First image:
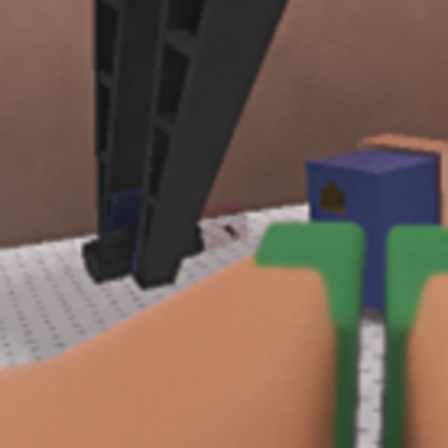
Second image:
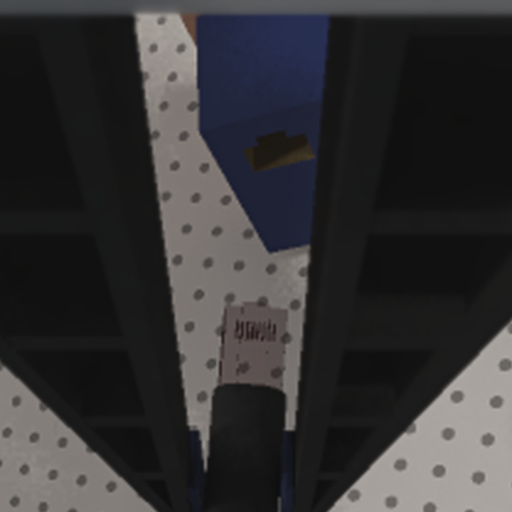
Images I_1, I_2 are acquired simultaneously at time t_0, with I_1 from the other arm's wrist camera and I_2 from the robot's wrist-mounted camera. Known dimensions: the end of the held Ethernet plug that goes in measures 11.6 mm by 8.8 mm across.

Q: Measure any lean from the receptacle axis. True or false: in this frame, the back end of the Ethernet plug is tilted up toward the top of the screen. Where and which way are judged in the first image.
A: False
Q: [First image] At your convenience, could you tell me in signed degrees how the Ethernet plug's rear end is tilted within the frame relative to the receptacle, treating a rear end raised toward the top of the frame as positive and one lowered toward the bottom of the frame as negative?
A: -2°
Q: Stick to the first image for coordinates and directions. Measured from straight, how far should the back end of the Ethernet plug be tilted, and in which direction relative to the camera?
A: 10°, toward the camera
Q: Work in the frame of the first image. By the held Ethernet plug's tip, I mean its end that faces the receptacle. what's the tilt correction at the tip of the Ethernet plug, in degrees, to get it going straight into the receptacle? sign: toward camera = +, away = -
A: -10°
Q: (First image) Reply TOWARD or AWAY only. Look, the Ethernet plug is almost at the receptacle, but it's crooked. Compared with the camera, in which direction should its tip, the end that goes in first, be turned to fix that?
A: AWAY
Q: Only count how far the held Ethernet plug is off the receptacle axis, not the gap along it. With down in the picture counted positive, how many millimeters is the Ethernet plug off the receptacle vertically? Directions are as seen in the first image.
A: -1.3 mm
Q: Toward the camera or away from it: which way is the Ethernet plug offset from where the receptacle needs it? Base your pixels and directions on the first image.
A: Away
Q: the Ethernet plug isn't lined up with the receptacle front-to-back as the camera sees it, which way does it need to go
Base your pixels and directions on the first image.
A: forward, toward the camera
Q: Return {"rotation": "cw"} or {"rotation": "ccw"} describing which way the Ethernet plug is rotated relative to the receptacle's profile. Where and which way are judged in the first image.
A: {"rotation": "cw"}
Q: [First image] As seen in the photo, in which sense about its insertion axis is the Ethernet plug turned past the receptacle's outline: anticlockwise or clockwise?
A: clockwise
